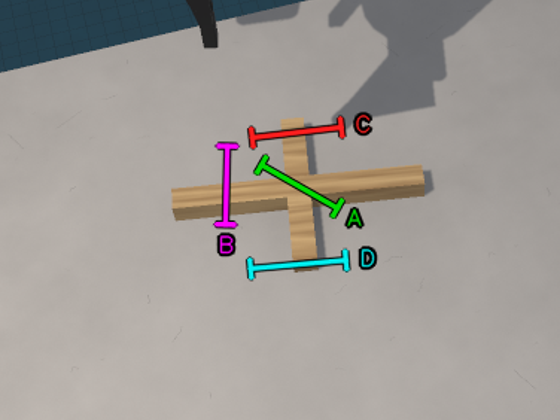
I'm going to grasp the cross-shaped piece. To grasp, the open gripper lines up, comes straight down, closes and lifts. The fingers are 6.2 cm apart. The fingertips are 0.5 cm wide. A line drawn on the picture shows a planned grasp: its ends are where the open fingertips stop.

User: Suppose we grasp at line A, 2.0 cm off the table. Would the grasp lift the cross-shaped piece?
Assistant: No
